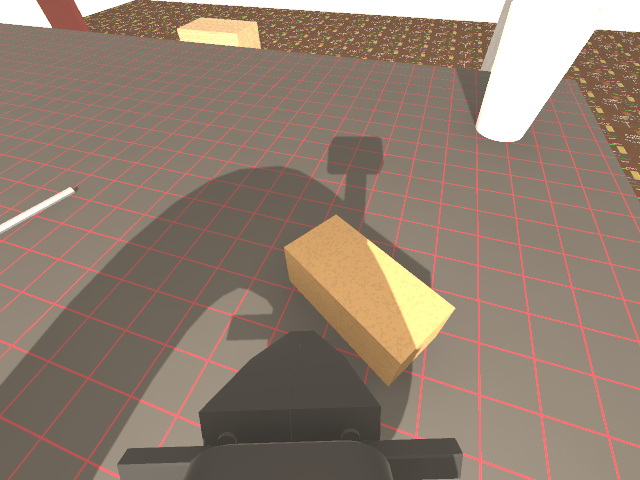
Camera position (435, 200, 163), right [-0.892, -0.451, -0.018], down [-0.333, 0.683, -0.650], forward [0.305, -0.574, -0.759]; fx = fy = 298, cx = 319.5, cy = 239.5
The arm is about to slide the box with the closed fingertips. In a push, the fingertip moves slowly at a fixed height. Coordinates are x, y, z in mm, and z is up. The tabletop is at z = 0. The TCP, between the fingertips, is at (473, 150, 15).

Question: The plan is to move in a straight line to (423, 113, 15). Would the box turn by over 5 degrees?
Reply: Yes.
